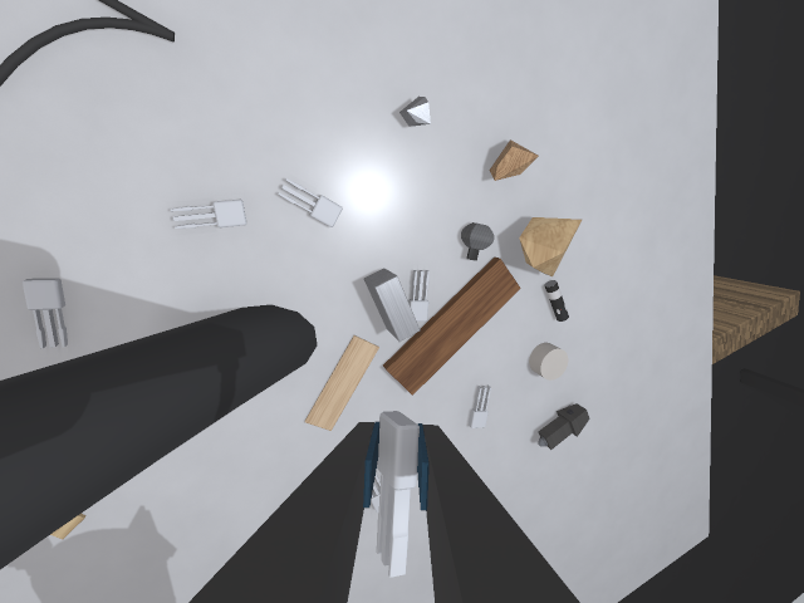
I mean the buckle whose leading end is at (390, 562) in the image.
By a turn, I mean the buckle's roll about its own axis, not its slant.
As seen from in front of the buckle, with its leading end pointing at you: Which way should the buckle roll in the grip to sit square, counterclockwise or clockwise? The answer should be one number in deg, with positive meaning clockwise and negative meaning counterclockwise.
-22
